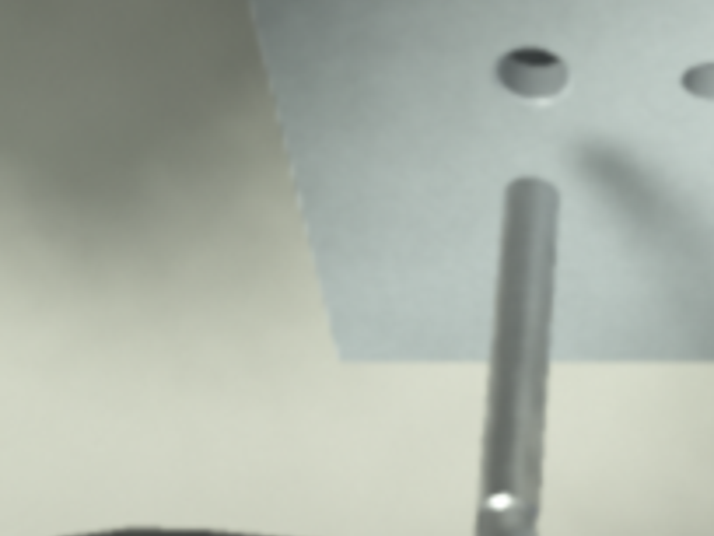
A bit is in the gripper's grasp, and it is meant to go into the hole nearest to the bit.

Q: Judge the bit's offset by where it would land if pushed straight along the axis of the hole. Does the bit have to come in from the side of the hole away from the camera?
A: Yes
